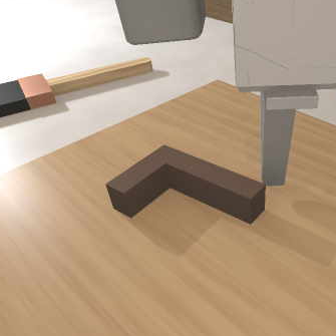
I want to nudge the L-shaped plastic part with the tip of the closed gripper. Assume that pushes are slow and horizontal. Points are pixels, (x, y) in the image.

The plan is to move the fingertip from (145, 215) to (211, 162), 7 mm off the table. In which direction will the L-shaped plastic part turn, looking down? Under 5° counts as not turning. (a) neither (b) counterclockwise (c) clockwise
c
